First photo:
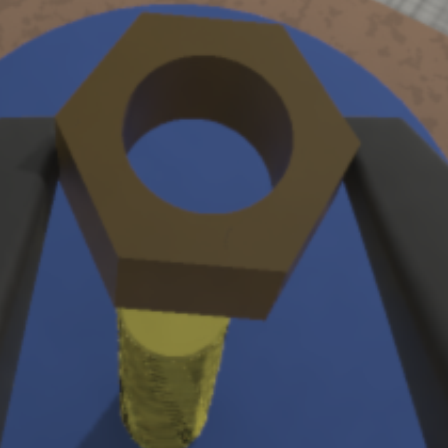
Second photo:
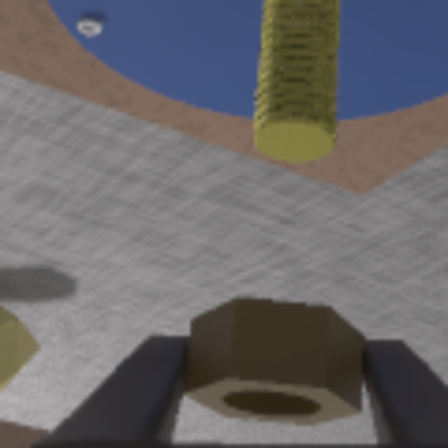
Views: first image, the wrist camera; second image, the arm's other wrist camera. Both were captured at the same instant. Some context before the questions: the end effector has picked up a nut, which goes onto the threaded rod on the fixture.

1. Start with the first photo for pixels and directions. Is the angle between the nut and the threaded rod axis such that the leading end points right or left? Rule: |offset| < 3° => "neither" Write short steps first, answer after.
Leading end at [195, 189]
10 mm back along its center line: [204, 146]
If it were straight, that would be at [200, 147]
The difference has a component of 3.9 px right
At about 10.14 px/mm, that's 3.9 / 10.14 = 0.4 mm
Its rear end leans asin(0.4 / 10) = 2° that way, so its leading end points left
Answer: neither
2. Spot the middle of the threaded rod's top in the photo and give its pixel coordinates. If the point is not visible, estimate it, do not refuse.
[174, 298]
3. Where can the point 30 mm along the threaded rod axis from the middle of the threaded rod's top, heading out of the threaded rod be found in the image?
[183, 208]
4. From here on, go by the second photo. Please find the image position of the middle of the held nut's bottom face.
[279, 326]
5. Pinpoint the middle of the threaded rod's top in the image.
[294, 143]
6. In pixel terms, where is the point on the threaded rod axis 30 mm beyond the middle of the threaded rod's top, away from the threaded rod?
[286, 294]
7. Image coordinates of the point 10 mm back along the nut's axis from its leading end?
[273, 383]
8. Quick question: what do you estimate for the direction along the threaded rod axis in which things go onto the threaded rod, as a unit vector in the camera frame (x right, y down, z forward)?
[0.03, -0.89, 0.46]
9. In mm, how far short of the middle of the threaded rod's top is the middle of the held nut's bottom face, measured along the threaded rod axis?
35.9 mm
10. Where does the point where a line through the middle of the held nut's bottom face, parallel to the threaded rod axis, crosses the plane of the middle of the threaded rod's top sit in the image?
[289, 141]
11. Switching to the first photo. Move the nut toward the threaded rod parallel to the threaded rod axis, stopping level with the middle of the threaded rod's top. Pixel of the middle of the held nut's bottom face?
[182, 301]
